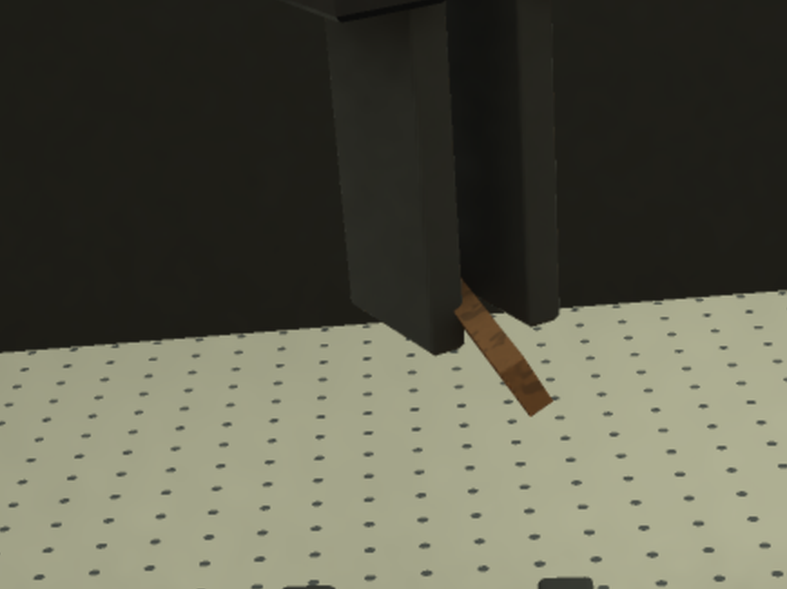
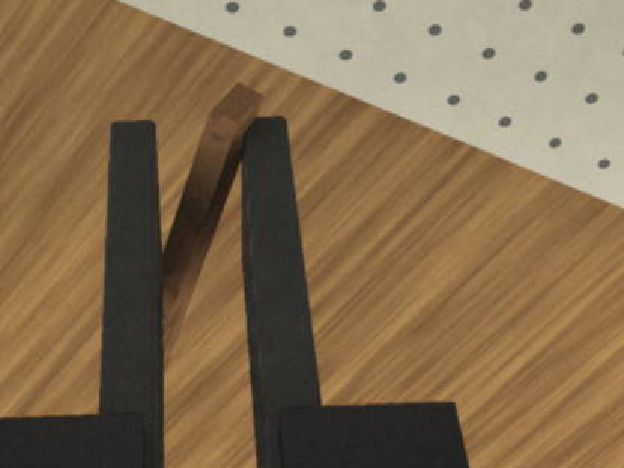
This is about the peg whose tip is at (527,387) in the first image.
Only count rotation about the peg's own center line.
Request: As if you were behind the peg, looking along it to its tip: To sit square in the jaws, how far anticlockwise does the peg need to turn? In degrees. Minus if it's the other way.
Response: +28

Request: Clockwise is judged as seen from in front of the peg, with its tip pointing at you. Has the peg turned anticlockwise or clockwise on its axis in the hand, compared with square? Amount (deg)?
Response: Anticlockwise, 28 degrees
